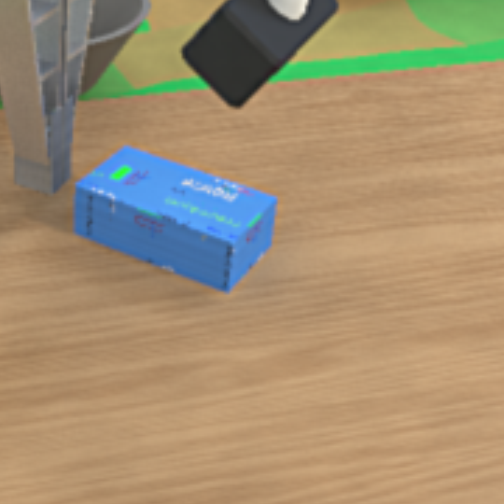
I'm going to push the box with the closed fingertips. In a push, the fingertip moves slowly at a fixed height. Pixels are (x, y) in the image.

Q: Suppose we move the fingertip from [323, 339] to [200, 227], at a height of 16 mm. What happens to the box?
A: It slides along with almost no turn.
